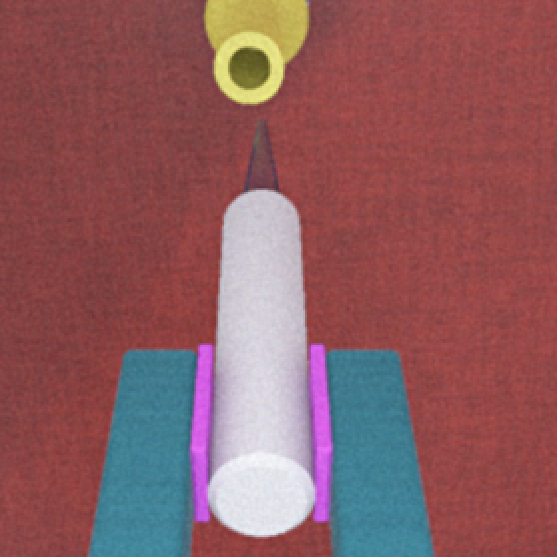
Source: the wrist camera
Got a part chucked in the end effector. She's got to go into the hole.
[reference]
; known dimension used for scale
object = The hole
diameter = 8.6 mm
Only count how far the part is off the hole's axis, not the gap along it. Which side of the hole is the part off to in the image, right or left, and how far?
Right, 2.7 mm
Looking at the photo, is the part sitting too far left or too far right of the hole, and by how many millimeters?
Too far right, 2.7 mm
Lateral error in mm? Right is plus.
2.7 mm
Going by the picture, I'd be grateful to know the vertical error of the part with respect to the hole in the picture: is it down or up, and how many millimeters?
Down, 7.6 mm
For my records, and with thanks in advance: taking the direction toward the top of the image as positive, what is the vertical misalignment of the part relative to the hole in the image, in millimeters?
-7.6 mm
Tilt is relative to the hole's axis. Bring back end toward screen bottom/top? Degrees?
Toward screen top, 8.3°
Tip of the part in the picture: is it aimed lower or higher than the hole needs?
higher
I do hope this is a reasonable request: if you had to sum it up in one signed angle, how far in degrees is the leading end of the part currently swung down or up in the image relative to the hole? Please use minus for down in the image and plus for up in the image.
+8.3°
